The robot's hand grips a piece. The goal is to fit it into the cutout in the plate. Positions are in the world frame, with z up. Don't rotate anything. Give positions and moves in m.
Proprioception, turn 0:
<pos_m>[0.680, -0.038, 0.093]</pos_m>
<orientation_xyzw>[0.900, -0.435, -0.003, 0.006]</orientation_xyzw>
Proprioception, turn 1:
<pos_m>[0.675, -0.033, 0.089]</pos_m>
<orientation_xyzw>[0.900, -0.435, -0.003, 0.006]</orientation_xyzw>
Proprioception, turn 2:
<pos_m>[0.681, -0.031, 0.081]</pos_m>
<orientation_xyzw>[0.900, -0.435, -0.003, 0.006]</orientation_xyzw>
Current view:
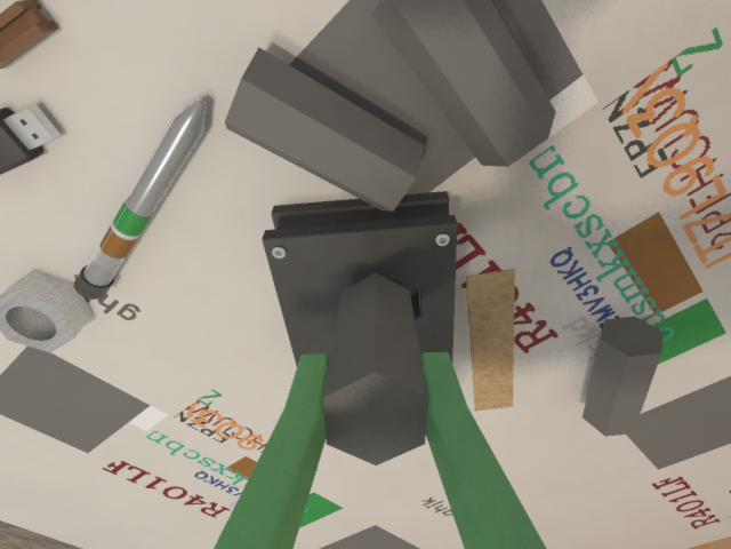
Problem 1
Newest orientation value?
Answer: [0.900, -0.435, -0.003, 0.006]
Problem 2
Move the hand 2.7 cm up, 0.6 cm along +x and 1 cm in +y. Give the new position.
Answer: [0.687, -0.021, 0.108]
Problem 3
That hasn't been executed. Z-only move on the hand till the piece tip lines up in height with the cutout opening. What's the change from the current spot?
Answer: [0.000, 0.000, -0.011]
